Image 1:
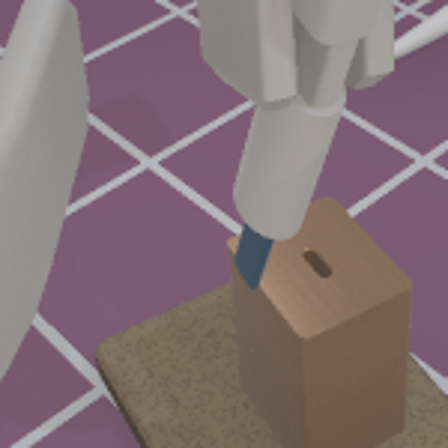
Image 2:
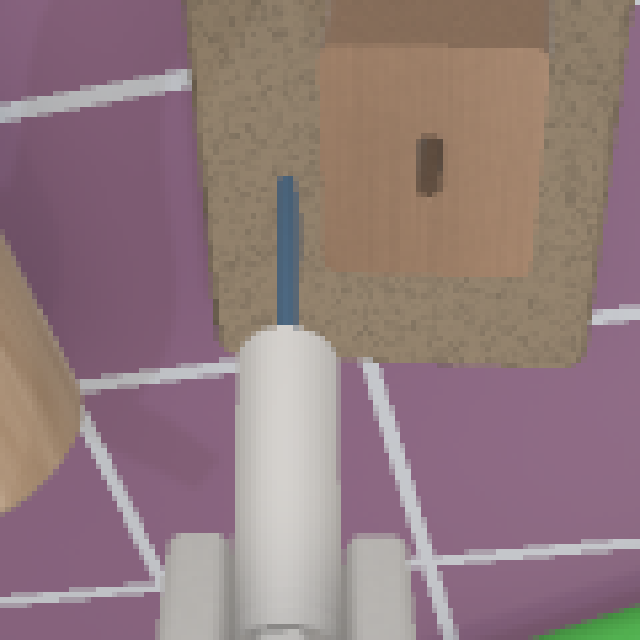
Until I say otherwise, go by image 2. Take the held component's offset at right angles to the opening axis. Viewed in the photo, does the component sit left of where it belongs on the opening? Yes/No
Yes
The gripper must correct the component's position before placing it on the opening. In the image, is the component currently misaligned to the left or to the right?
To the left
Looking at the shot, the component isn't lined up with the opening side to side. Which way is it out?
Left
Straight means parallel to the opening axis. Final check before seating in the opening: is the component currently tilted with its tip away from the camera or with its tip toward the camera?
It is tilted with its tip 16° toward the camera.
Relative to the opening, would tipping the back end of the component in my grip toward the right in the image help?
No
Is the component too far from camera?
Yes
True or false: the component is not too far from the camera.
False
